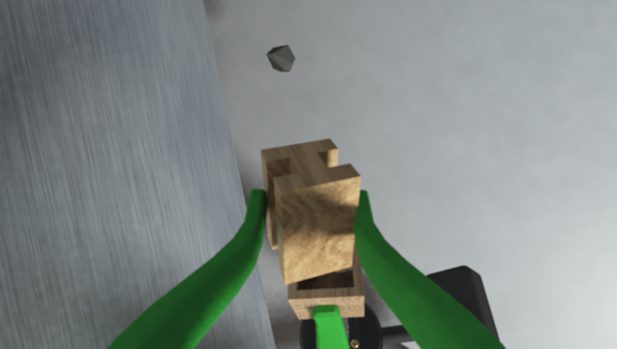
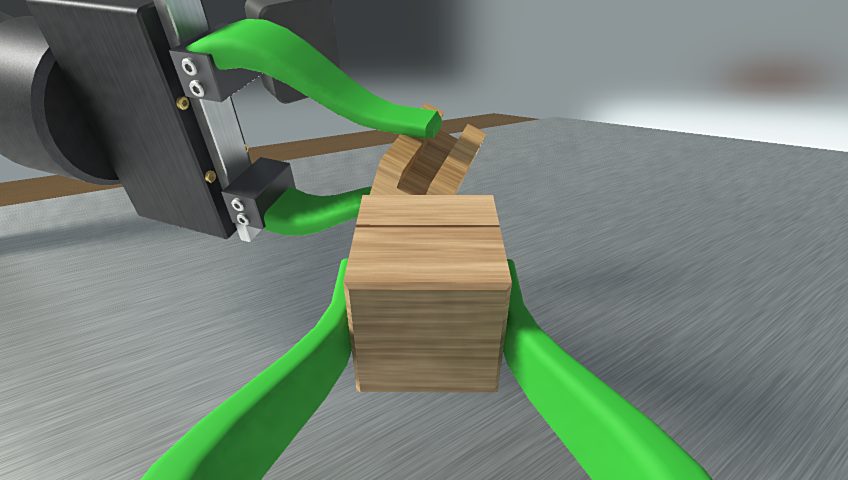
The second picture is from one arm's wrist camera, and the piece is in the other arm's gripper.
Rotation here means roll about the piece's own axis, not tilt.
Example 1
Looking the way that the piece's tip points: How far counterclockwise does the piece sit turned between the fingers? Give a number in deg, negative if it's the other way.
+20
